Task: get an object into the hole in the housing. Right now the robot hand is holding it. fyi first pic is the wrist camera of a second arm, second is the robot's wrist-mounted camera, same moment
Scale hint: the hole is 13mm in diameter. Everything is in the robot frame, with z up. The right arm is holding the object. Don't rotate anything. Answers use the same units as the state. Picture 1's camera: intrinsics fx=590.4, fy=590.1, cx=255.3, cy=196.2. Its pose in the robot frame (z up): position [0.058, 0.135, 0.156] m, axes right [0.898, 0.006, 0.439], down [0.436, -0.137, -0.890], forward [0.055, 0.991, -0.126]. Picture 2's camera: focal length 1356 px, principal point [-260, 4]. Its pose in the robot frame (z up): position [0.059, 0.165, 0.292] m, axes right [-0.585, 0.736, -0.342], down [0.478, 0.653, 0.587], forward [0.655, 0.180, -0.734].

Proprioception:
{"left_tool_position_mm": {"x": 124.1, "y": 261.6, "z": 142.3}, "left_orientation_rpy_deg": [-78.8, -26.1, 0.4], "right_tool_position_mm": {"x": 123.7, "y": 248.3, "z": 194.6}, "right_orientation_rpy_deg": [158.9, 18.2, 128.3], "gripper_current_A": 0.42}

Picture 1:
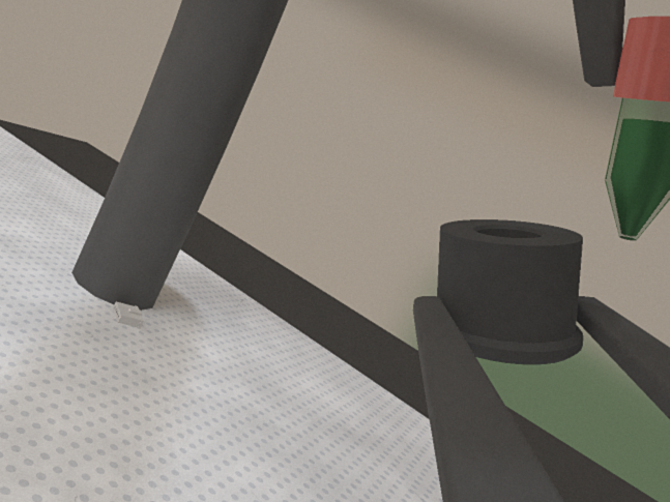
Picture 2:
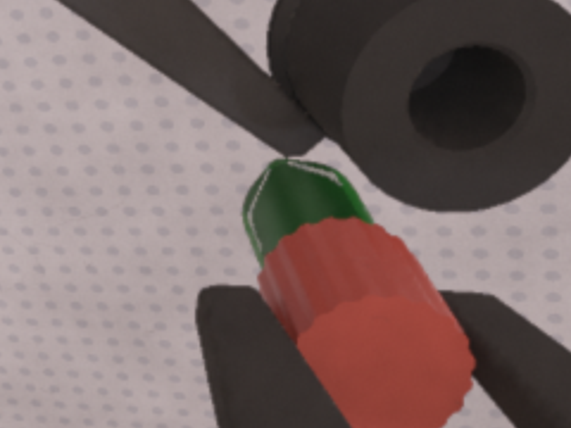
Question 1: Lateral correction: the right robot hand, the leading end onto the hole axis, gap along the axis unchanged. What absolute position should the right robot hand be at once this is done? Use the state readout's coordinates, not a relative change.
{"x": 105.5, "y": 257.1, "z": 185.8}

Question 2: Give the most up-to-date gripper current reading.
0.42 A
